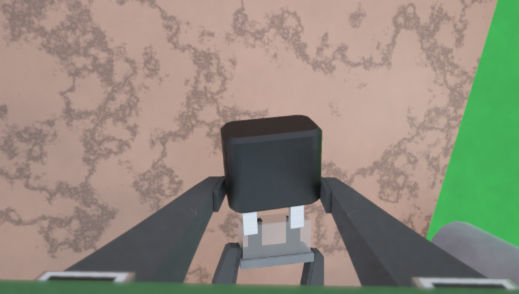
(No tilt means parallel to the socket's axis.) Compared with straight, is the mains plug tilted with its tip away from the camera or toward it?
It's tilted with its tip away from the camera.

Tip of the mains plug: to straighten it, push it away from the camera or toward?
Toward

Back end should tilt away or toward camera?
away

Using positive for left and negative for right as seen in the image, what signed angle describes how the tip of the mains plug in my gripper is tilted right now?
-2°

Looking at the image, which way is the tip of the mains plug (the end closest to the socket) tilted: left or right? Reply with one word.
right

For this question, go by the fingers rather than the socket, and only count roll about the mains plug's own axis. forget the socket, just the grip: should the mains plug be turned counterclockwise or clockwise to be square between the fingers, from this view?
clockwise

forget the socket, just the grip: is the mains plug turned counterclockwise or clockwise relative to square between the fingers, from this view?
counterclockwise

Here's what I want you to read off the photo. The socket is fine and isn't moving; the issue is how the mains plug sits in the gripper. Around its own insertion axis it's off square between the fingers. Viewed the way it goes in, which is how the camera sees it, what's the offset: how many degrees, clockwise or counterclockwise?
12 degrees counterclockwise

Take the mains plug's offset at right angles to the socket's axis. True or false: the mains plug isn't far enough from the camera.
True

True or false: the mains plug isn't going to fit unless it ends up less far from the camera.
False

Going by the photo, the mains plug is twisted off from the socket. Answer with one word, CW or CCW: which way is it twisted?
CW
